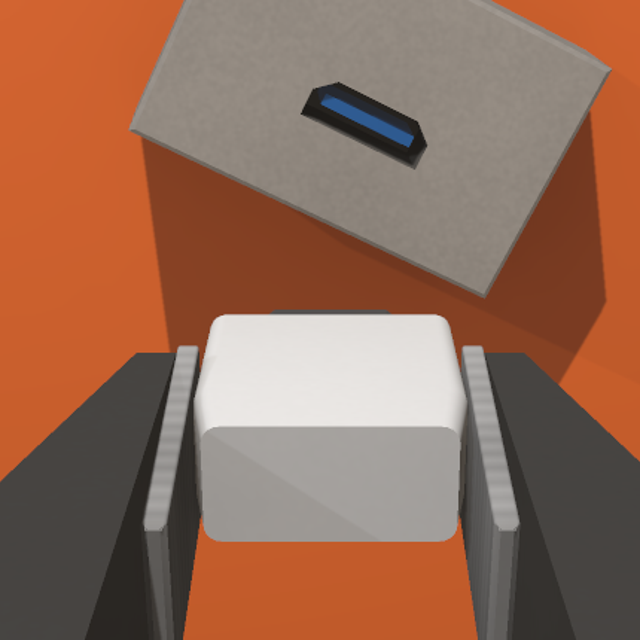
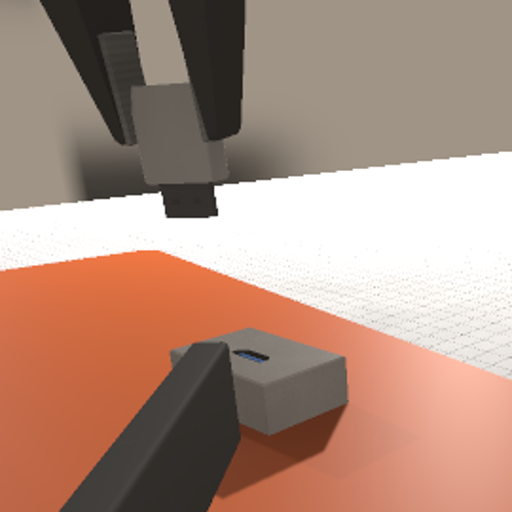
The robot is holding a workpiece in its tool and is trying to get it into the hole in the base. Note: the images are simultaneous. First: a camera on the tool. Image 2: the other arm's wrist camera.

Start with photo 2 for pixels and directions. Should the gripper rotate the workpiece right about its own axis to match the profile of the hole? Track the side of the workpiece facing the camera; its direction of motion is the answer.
no
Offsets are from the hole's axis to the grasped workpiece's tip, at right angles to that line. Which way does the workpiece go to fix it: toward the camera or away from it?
Away from the camera, 6 mm.
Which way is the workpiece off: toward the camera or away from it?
Toward the camera, 6 mm.
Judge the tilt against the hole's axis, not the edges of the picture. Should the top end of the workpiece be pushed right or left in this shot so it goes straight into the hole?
Right.
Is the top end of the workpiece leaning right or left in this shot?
Left.
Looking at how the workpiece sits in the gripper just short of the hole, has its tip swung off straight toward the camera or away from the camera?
Its tip has swung 2° toward the camera.
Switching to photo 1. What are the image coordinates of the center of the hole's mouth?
(368, 122)
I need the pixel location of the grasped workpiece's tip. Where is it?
(330, 332)
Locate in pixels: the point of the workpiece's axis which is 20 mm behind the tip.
(330, 417)
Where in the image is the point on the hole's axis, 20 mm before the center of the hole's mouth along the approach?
(383, 161)
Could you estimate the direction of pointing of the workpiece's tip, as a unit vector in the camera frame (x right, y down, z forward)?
[0.00, -0.39, 0.92]
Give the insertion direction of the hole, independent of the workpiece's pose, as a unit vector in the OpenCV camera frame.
[-0.05, -0.39, 0.92]
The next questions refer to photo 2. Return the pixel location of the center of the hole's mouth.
(251, 355)
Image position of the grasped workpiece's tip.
(194, 216)
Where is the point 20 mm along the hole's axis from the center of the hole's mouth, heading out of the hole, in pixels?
(244, 289)
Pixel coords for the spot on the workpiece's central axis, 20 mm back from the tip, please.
(179, 136)
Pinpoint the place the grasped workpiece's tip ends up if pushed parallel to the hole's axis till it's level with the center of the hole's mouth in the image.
(214, 365)
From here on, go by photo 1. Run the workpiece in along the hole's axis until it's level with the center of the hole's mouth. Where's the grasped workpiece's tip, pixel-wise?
(311, 212)
